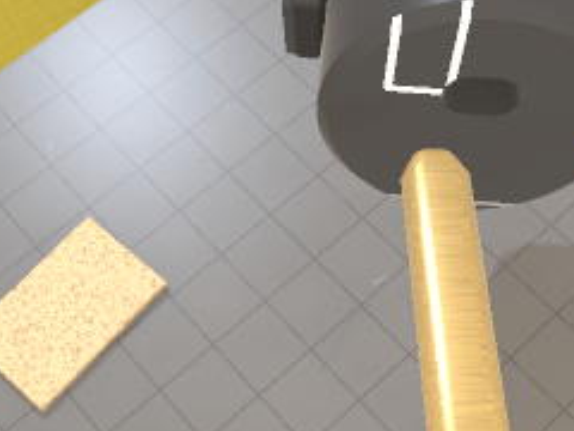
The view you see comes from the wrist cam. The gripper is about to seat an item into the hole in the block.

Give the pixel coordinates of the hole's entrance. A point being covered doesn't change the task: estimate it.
[481, 96]

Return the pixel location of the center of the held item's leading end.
[432, 157]

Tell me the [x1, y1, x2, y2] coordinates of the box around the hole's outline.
[441, 77, 521, 115]

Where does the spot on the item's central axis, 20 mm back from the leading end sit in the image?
[447, 270]

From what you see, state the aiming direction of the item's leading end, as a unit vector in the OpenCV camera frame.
[-0.01, -0.84, 0.54]

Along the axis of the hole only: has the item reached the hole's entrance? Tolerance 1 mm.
No

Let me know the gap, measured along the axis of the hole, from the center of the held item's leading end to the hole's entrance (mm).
14.1 mm

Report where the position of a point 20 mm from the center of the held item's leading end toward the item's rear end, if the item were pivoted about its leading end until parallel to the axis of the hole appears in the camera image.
[431, 270]

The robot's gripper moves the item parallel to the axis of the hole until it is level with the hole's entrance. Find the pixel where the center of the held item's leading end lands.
[433, 88]

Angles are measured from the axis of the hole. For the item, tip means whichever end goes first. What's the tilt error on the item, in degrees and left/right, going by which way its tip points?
6° left

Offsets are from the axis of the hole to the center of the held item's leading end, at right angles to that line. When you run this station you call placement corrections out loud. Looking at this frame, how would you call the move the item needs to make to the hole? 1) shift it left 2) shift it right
2

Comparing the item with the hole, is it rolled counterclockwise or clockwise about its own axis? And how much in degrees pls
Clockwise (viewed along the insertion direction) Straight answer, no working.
Clockwise, 1°

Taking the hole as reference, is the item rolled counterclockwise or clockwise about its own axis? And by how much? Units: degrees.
Clockwise, 1°

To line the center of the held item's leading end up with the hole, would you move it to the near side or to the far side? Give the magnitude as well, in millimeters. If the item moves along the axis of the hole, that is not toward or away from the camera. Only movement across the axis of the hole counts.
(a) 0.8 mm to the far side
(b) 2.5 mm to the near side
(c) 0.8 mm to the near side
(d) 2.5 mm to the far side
d

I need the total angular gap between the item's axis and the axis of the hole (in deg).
6°
